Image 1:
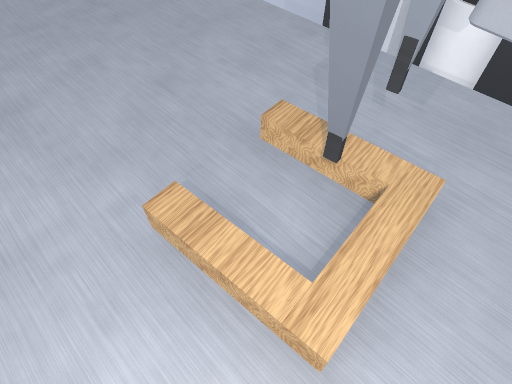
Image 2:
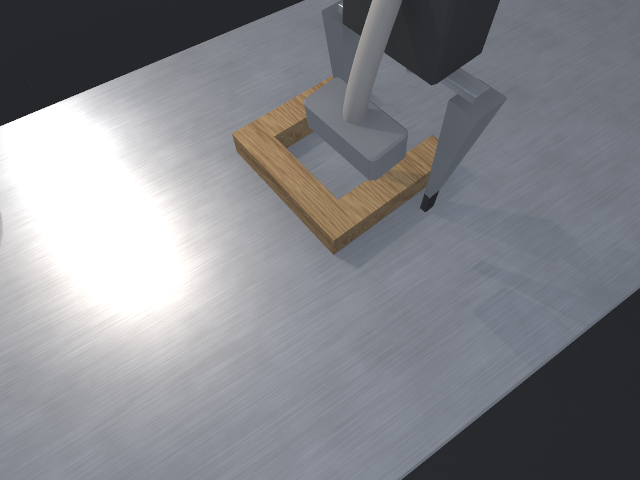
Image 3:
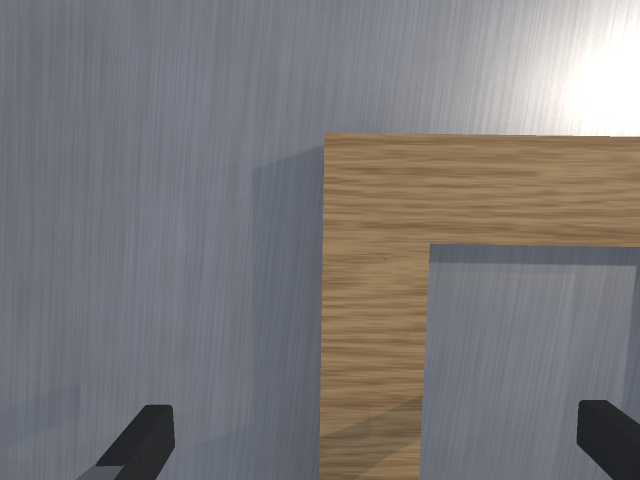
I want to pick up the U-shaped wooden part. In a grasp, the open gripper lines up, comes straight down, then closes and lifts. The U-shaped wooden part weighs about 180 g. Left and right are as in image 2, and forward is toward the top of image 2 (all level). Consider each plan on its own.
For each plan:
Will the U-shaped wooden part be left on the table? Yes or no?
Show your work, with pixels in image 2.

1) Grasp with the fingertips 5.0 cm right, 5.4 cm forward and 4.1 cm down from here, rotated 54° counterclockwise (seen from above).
Open fingertips: [383, 156] and [471, 149]
Their height above the table: 1.3 cm
Way in: clear.
The fingers overlap it by 1.4 cm from their tips.
They meet a corner or a slope.
That's too steep for friction to hold.
Answer: Yes

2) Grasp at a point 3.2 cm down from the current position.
Open fingertips: [348, 165] and [416, 225]
Their height above the table: 2.1 cm
Way in: clear.
The fingers overlap it by 0.5 cm from their tips.
Width at the pads: 2.9 cm
Once gripped, the pads press on it head-on.
Weight: about 180 g
Center of mass: [329, 159], 6.4 cm horizontally from the middle of where it's gripped
The pads can hold that.
Answer: No

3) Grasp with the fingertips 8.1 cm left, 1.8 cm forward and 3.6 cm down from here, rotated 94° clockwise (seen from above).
Open fingertips: [253, 204] and [329, 159]
Their height above the table: 1.7 cm
Way in: clear.
The fingers overlap it by 0.9 cm from their tips.
Width at the pads: 2.9 cm
Once gripped, the pads press on it head-on.
Weight: about 180 g
Center of mass: [329, 159], 4.6 cm horizontally from the middle of where it's gripped
The pads can hold that.
Answer: No

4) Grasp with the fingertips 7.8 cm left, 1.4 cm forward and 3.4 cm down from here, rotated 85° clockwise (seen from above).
Open fingertips: [260, 212] and [328, 157]
Their height above the table: 1.9 cm
Way in: clear.
The fingers overlap it by 0.8 cm from their tips.
Width at the pads: 2.9 cm
Once gripped, the pads press on it about 5° from head-on.
Weight: about 180 g
Center of mass: [329, 159], 4.6 cm horizontally from the middle of where it's gripped
The pads can hold that.
Answer: No

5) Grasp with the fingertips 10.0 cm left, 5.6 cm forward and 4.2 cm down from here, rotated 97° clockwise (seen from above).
Open fingertips: [235, 173] and [311, 135]
Their height above the table: 1.2 cm
Way in: clear.
The fingers overlap it by 1.5 cm from their tips.
Width at the pads: 2.9 cm
Once gripped, the pads press on it head-on.
Weight: about 180 g
Center of mass: [329, 159], 6.1 cm horizontally from the middle of where it's gripped
The pads can hold that.
Answer: No
